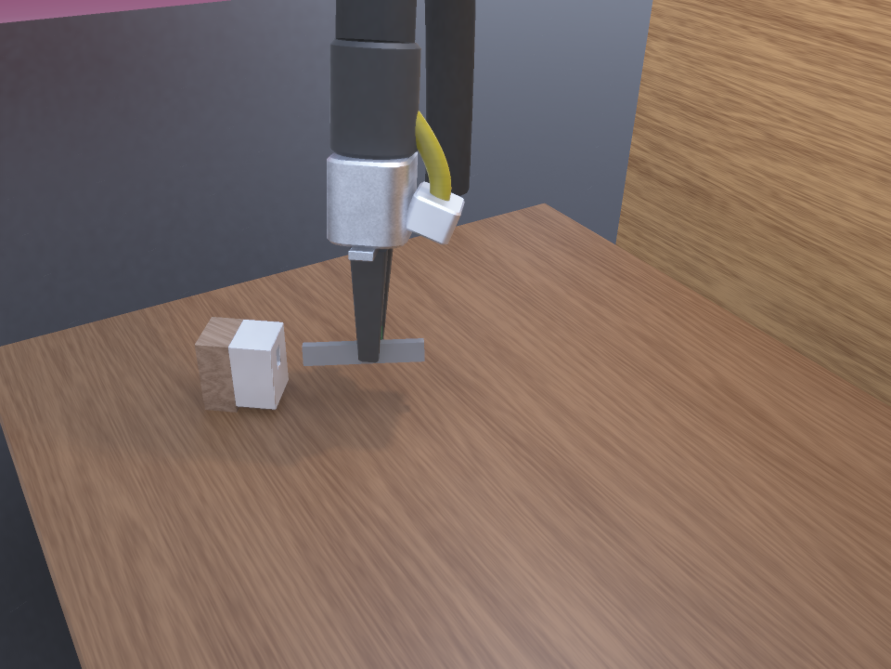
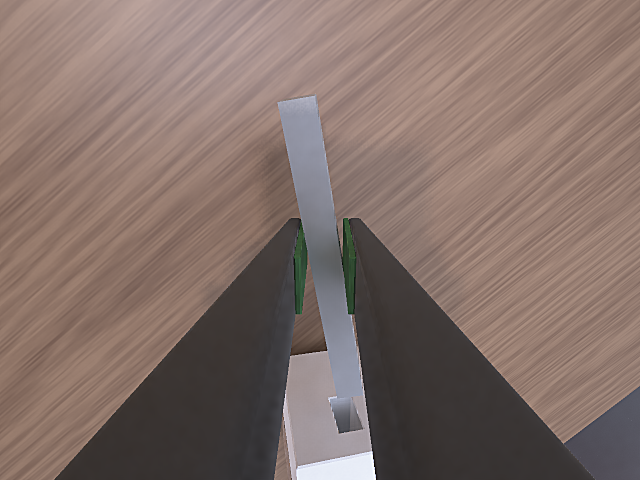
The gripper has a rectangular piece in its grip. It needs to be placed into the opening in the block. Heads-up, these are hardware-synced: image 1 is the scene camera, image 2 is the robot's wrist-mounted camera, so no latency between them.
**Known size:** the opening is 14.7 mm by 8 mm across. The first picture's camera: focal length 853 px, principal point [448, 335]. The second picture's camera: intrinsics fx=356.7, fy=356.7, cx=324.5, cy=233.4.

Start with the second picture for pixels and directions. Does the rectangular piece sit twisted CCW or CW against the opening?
It sits twisted 12° CW.

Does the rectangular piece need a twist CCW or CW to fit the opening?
It needs a 12° twist CCW.

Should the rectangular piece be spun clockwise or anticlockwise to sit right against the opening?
anticlockwise

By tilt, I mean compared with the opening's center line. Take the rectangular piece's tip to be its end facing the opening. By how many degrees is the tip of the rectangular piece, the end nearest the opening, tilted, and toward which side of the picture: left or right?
9° to the right

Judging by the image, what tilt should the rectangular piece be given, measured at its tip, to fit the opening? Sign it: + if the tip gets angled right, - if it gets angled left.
-9°

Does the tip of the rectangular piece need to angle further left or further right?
Further left

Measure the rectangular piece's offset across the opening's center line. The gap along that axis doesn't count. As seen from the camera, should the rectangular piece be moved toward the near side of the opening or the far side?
far

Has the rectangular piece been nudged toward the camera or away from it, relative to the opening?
Toward it

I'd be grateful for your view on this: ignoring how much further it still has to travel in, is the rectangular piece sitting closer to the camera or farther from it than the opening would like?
closer

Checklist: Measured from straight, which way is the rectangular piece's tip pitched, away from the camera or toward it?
The tip is pitched 4° away from the camera.

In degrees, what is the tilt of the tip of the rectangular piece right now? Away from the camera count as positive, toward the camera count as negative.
+4°

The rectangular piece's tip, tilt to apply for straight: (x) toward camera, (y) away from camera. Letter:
x

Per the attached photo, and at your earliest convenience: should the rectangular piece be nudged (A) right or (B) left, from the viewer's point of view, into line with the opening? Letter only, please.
B

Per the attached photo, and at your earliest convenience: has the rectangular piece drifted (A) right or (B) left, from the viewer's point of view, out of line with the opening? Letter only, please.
A
